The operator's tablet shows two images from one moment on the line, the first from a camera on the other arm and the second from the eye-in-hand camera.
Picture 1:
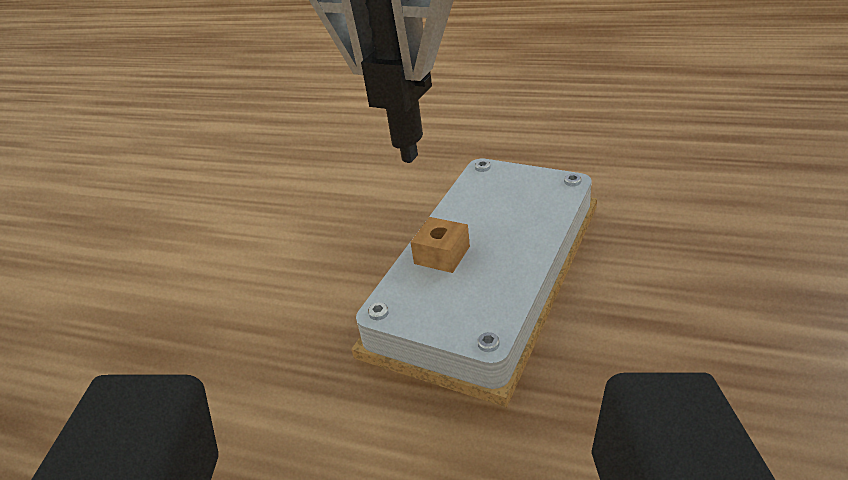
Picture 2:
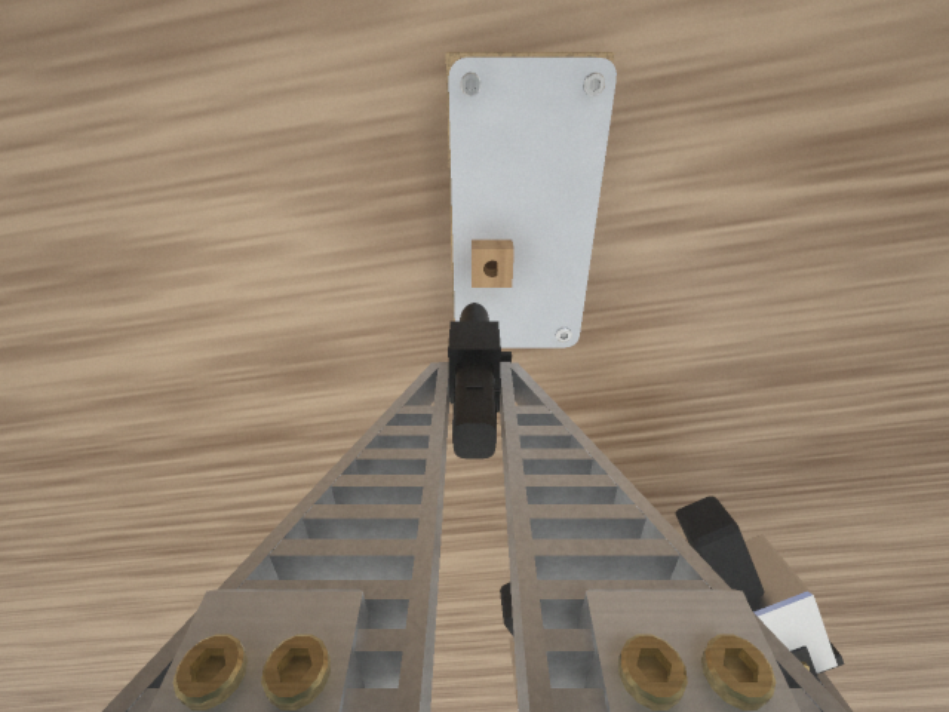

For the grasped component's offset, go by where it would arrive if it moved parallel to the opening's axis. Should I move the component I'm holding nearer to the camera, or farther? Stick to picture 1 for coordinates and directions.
I should move it nearer.
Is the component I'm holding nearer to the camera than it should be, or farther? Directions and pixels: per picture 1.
It's farther than it should be.
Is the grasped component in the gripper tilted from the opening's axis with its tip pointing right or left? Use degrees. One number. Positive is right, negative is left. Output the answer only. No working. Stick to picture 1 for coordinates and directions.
0
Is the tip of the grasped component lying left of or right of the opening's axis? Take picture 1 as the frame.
left
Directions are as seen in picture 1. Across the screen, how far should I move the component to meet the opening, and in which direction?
4.9 mm to the right
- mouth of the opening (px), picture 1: (439, 233)
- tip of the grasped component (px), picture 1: (410, 158)
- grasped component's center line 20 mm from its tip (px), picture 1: (399, 85)
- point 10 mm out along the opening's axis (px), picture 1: (435, 203)
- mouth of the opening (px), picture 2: (492, 269)
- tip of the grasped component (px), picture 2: (474, 310)
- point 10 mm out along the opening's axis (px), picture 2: (493, 283)
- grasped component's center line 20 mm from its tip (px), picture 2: (474, 355)
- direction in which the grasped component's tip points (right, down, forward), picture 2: [0.00, -0.55, 0.83]
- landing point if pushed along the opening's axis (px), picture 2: (474, 271)
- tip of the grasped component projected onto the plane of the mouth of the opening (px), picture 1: (421, 231)
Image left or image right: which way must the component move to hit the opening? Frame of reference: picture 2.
Image right
